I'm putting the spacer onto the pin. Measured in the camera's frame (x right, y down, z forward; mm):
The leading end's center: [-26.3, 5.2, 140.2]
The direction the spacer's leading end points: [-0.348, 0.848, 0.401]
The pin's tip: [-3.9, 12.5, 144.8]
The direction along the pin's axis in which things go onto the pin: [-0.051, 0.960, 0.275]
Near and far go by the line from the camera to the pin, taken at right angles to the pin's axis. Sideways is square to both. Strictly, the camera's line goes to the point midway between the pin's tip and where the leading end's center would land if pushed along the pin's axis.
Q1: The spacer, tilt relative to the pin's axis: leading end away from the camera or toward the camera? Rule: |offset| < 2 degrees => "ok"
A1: Away

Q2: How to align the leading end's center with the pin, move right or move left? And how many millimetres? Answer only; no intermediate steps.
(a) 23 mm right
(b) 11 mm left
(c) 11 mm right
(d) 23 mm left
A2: a

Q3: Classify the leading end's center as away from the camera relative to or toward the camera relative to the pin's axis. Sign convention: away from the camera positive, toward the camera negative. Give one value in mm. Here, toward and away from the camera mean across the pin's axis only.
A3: 0

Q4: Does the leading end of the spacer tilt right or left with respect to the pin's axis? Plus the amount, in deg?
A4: Left, 16.5 degrees
